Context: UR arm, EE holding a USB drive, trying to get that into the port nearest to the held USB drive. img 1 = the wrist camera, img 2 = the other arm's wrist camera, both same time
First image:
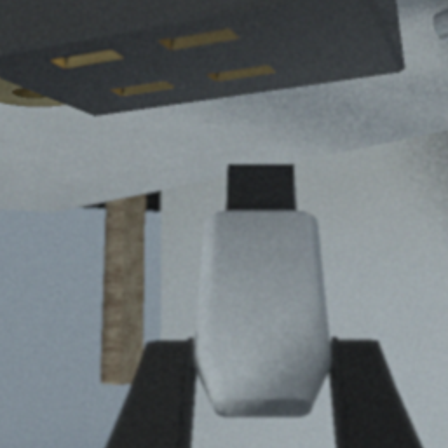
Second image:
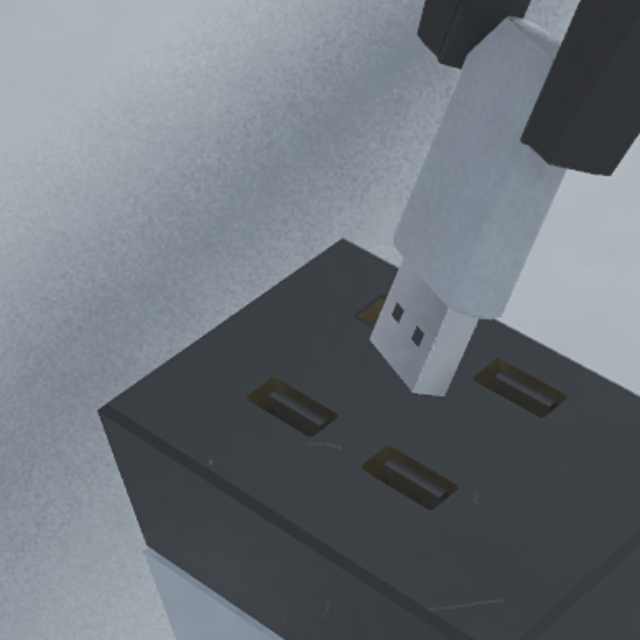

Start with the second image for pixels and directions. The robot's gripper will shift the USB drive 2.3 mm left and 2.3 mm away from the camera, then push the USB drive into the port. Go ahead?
No. Swing the USB drive's back end 32 degrees left and 14 degrees towards the camera, pivoting on its tip. Twist it 20 degrees counterclockwise, as seen from its back end. Then make that move, and slide it straight in.
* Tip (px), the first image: (260, 171)
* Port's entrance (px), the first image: (241, 73)
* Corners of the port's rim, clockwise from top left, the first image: (205, 74), (268, 64), (276, 72), (216, 81)
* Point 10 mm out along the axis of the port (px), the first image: (243, 124)
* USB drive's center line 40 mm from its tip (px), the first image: (262, 395)
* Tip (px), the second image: (406, 369)
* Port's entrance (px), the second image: (409, 477)
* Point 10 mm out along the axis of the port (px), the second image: (396, 418)
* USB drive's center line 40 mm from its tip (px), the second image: (540, 55)
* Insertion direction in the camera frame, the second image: [0.04, 0.71, 0.71]
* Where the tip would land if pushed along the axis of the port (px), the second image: (430, 485)
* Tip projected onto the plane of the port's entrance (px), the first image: (256, 70)
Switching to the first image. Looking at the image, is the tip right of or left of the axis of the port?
Right
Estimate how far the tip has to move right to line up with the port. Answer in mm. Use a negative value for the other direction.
-2.9
